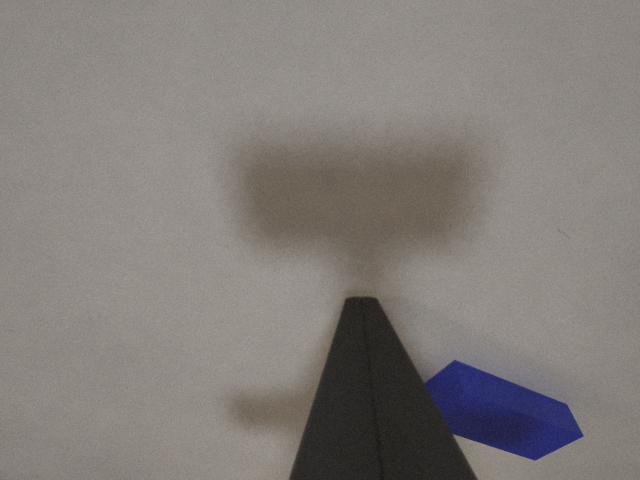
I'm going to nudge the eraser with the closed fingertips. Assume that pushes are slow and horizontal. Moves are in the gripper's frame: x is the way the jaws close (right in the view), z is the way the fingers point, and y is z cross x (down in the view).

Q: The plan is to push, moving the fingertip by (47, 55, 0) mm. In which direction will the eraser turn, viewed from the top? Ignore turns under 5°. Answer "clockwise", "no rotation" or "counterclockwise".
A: no rotation

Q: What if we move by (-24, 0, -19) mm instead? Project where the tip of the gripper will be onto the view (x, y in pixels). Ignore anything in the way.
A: (270, 357)
